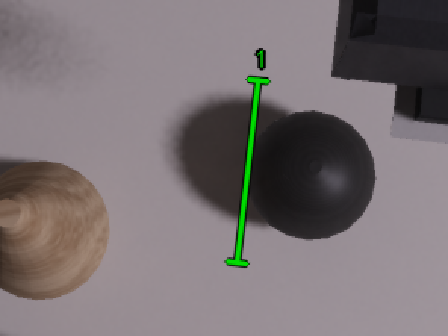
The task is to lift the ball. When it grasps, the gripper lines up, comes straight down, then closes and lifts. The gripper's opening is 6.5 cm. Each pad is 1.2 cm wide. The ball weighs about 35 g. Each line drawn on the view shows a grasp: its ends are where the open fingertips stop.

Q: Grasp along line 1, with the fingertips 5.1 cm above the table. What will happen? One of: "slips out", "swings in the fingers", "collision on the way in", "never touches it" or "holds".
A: never touches it
